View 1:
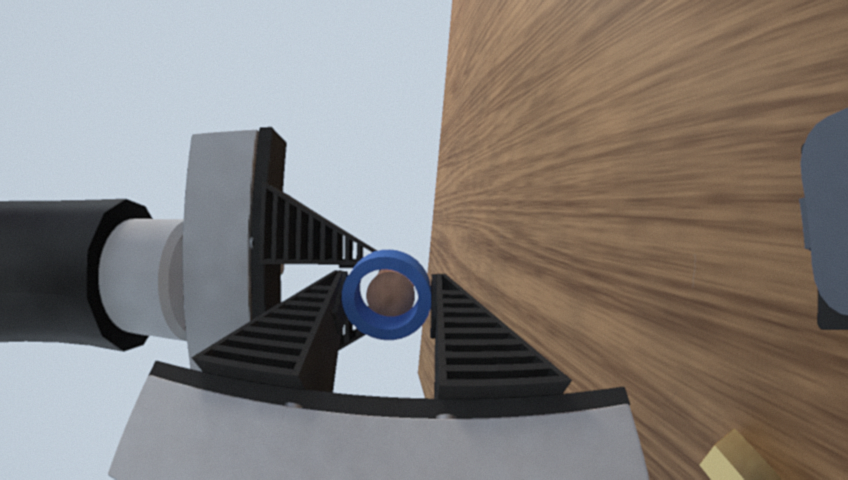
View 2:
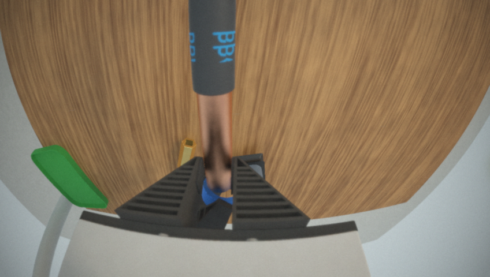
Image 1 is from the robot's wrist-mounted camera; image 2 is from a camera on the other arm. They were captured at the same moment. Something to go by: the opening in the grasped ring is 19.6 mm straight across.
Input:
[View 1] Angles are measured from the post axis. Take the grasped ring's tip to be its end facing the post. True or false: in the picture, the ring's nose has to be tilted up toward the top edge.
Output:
False
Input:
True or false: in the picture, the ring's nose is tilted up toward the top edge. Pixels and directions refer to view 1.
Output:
True
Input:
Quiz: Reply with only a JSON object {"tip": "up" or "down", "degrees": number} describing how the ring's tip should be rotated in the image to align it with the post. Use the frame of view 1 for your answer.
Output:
{"tip": "down", "degrees": 12}
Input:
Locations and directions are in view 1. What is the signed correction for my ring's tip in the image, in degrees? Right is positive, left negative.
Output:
-4°
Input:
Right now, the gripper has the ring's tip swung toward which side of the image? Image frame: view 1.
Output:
Right
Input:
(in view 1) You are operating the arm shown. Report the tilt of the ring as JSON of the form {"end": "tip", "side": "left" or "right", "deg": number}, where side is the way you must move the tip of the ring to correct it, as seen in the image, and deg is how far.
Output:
{"end": "tip", "side": "left", "deg": 4}
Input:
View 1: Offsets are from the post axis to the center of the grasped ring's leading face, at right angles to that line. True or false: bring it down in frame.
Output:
True
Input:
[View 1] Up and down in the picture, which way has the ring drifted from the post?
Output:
Up
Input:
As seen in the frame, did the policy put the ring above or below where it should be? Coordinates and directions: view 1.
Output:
Above
